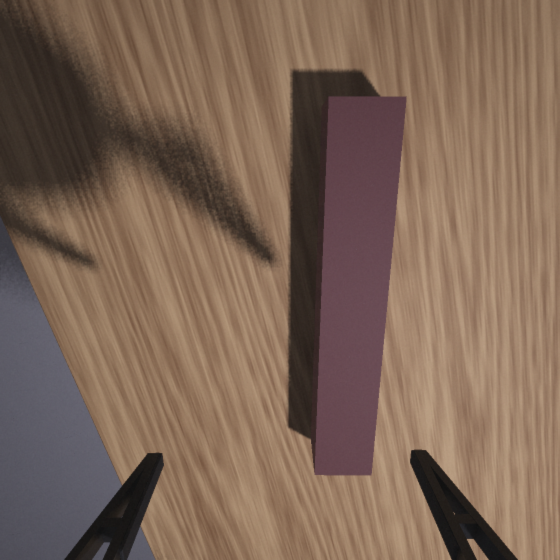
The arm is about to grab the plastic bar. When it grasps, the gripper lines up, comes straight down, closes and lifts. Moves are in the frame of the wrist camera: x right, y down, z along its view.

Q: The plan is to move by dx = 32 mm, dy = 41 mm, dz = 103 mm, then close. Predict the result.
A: It's held firmly, and lifts cleanly.
